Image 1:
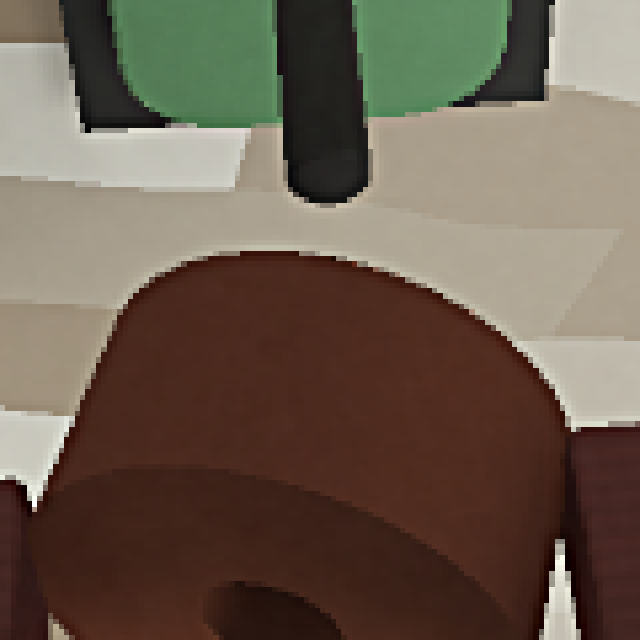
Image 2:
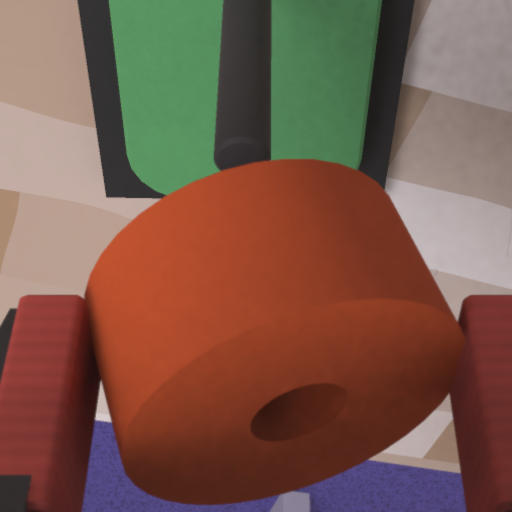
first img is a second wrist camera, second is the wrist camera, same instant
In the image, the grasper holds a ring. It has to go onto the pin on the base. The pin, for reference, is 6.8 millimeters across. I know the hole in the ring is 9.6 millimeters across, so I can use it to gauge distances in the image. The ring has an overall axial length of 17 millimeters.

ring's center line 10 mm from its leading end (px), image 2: [276, 353]
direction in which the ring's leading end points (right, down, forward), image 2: [-0.31, -0.74, 0.60]
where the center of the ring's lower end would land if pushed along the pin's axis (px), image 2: [249, 149]
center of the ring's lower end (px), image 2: [245, 275]
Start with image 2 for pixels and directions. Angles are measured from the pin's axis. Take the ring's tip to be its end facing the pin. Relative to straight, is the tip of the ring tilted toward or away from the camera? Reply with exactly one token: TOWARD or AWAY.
TOWARD
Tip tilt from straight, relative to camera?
2.3° toward the camera.
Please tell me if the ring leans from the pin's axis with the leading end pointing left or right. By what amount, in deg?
18.4 degrees left
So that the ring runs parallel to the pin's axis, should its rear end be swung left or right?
left
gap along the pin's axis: 1.91 cm
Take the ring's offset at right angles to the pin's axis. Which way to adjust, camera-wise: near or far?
Far.
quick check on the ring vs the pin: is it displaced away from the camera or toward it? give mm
toward the camera, 1.9 mm
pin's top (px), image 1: [329, 181]
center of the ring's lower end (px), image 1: [336, 407]
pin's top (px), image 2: [242, 161]
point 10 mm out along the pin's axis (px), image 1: [338, 286]
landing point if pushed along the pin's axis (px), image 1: [319, 197]
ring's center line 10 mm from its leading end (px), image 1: [299, 531]
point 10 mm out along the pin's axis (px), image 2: [240, 223]
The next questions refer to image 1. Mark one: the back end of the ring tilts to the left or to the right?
left
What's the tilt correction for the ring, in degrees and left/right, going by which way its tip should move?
18.2° left
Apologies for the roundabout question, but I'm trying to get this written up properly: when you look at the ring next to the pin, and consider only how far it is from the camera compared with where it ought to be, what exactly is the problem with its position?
It's too far from the camera
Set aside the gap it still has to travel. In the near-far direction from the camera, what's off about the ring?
It's too far from the camera.
